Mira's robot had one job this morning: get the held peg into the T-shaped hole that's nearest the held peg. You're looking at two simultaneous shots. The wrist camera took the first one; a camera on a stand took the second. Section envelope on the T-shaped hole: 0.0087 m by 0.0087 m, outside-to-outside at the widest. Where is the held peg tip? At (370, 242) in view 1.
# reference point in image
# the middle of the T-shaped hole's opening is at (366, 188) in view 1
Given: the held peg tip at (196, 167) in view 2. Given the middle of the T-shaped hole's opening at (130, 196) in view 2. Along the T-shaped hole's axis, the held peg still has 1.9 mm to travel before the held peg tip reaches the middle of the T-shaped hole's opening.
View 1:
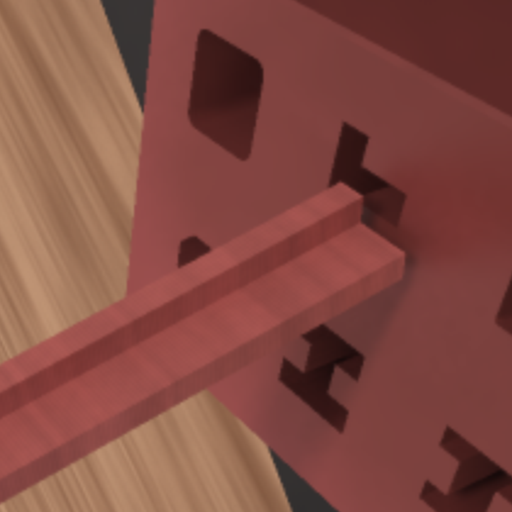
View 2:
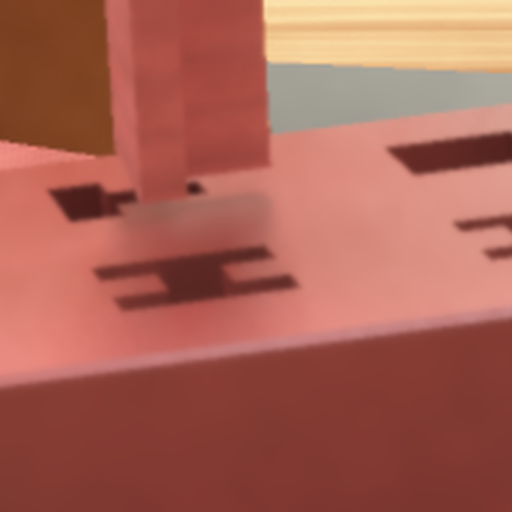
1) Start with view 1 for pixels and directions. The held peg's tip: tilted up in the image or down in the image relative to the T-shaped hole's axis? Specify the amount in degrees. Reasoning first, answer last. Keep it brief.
Tip at (370, 242)
30 mm back along its center line: (76, 404)
If it were straight, that would be at (74, 351)
The difference has a component of 52.9 px down in the image
At about 12.6 px/mm, that's 52.9 / 12.6 = 4.2 mm
Its tail end leans asin(4.2 / 30) = 8° that way, so its tip points up in the image
Final answer: 8° up
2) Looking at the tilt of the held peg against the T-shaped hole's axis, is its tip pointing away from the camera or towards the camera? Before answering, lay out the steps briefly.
If it were straight, the held peg would be seen about 49° from end-on
It's seen about 57° from end-on
Its tail end leans 57 - 49 = 8° away from the camera, so its tip points towards the camera
Final answer: Towards
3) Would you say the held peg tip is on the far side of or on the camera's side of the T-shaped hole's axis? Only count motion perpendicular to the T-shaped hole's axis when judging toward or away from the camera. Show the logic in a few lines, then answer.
View 1: tip at (370, 242), T-shaped hole at (366, 188)
View 2: tip at (196, 167), T-shaped hole at (130, 196)
Let g be the gap along the axis, d the offset away from view 1's camera, and s the offset downward in view 1
s ≈ 4.5 mm
In view 1 it looks 0.9 mm out along the axis: 0.75 g + 0.66 d - 0.02 s = 0.9
In view 2 it looks 1.3 mm out along the axis: 0.97 g - 0.19 d - 0.15 s = 1.3
Solving: g = 1.9 mm, d = -0.7 mm
Final answer: Camera's side
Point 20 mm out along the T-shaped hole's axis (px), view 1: (177, 253)
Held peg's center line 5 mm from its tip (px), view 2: (192, 87)
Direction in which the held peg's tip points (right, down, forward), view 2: [0.06, 0.85, 0.52]
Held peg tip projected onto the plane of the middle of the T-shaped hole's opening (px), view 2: (199, 199)
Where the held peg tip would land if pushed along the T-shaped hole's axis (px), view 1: (387, 236)
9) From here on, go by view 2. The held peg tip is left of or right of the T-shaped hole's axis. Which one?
Right
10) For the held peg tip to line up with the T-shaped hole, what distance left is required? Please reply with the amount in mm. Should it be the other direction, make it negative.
4.0
